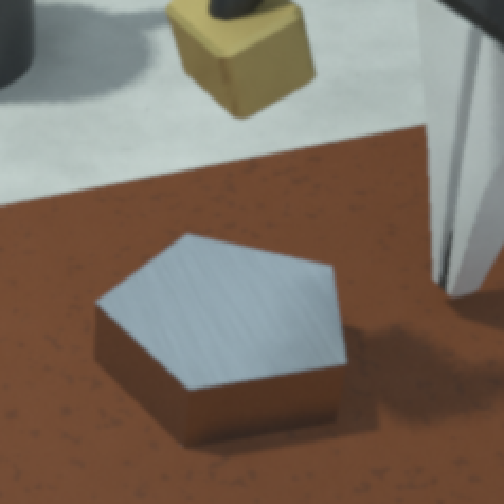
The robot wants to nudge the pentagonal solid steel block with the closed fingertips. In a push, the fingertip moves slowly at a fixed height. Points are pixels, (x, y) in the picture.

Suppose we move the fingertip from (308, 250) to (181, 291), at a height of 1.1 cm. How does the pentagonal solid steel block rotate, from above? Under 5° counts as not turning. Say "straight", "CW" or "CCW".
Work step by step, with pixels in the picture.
In the picture, it goes mostly left.
The center of mass is at (226, 337).
The push's line passes above the center of mass.
Pushing left, above the center of mass, turns it counterclockwise.
Answer: CCW
